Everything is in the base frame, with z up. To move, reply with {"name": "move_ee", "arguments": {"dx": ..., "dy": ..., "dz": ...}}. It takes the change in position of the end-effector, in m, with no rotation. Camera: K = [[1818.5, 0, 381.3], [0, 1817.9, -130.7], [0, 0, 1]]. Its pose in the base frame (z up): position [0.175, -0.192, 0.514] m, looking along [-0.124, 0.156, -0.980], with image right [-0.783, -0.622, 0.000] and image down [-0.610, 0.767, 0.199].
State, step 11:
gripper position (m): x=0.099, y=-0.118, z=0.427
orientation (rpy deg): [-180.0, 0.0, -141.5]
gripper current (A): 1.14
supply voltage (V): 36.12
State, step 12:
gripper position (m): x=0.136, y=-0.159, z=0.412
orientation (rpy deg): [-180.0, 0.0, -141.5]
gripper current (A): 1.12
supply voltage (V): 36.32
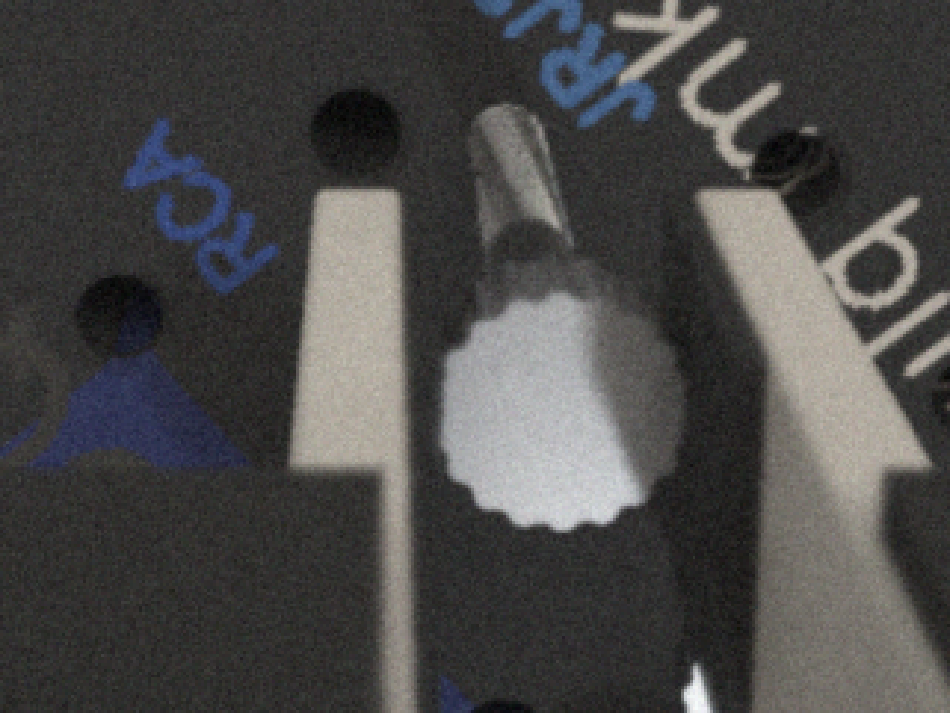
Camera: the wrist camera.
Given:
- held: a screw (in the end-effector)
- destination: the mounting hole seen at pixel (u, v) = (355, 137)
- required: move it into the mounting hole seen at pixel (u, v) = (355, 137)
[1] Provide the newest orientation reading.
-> [-180.0, 0.0, -141.5]
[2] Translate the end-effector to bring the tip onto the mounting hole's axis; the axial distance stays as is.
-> {"name": "move_ee", "arguments": {"dx": 0.009, "dy": 0.007, "dz": 0.000}}
